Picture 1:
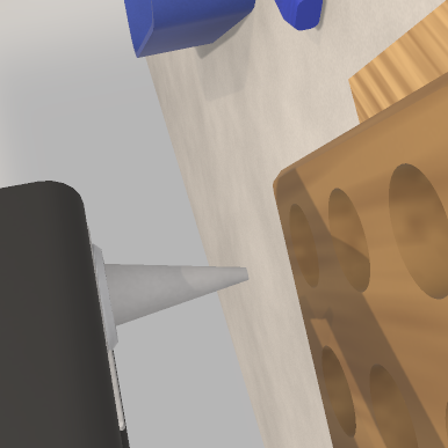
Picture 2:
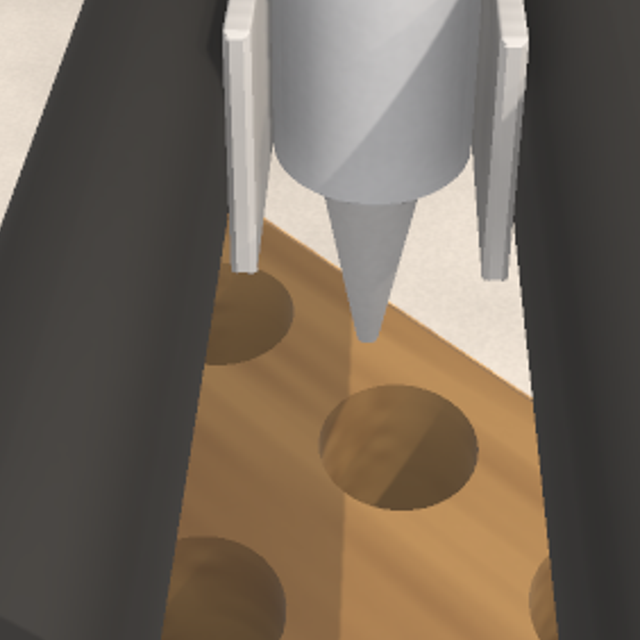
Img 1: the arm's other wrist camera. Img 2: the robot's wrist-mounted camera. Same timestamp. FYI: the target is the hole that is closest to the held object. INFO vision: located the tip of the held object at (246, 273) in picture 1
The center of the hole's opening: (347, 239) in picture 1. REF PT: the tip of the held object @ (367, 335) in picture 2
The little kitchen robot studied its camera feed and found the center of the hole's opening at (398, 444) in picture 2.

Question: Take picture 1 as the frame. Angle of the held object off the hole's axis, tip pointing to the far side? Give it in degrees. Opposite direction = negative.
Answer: 0
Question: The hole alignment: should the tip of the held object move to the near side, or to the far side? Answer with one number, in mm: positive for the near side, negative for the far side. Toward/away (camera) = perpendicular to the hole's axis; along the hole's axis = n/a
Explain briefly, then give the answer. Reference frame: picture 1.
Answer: Picture 1: tip at (246, 273), hole at (347, 239)
Picture 2: tip at (367, 335), hole at (398, 444)
Let g be the gap along the axis, d the offset away from picture 1's camera, and s the offset downward in picture 1
s ≈ 2.5 mm
In picture 1 it looks 14.2 mm out along the axis: 0.96 g + 0.29 d = 14.2
In picture 2 it looks -3.1 mm across the axis (right is positive): -0.77 d - 0.63 s = -3.1
Solving: g = 14.2 mm, d = 2.0 mm
Answer: 2.0
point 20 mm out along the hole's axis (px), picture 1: (205, 262)
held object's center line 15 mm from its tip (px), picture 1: (144, 289)
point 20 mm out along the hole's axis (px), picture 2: (405, 282)
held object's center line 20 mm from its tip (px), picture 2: (372, 153)
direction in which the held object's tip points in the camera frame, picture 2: [-0.01, 0.87, 0.50]
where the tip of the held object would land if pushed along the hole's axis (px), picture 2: (364, 448)
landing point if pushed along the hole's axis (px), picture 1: (348, 257)
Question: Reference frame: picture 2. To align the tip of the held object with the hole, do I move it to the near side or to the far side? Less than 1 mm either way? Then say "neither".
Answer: neither
